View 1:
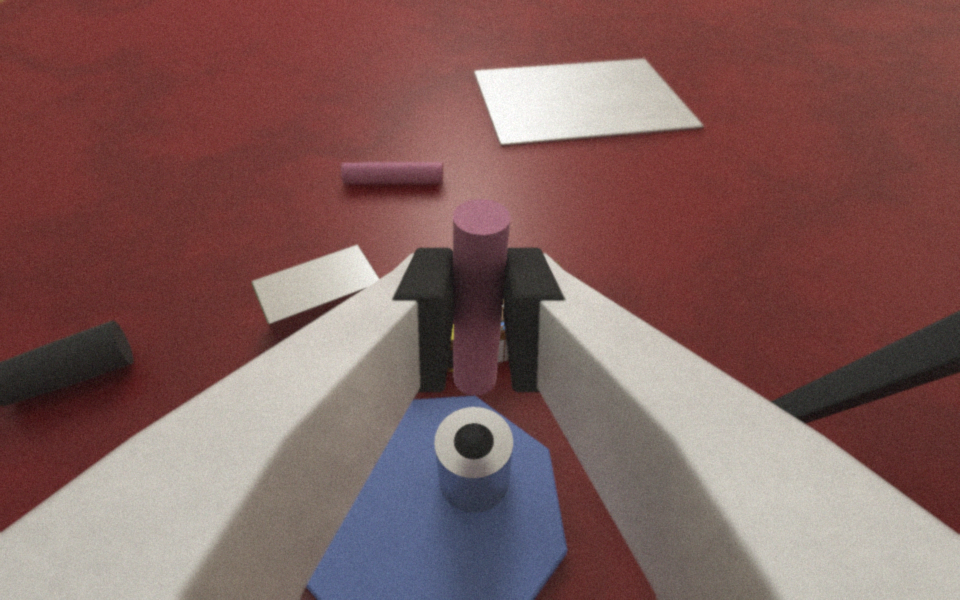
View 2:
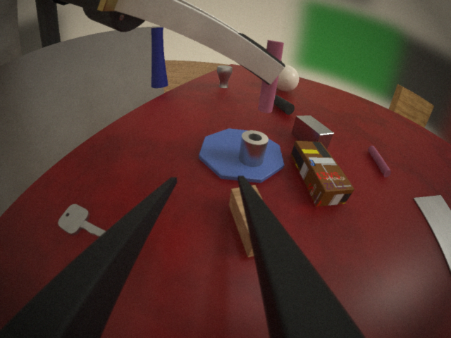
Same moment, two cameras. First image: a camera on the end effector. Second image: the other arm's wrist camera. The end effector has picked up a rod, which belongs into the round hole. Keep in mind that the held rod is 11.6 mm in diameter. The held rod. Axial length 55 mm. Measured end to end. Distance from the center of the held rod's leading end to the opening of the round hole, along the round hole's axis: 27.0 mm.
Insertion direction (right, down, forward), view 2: [-0.05, 0.77, 0.64]
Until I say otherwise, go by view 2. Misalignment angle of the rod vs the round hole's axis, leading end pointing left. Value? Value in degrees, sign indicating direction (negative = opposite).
0
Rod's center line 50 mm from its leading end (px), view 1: (480, 235)
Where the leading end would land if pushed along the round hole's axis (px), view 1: (475, 429)
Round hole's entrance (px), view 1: (473, 440)
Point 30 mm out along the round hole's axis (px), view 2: (260, 105)
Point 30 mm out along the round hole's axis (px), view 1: (473, 383)
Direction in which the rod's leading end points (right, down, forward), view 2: [-0.05, 0.75, 0.66]
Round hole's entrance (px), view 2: (255, 137)
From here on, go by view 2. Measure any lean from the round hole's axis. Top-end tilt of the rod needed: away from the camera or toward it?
The top end needs tilting 2° away from the camera.
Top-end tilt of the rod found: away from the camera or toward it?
The top end is tilted 2° toward the camera.
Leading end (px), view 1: (475, 377)
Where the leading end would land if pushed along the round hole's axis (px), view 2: (259, 138)
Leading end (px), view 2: (264, 109)
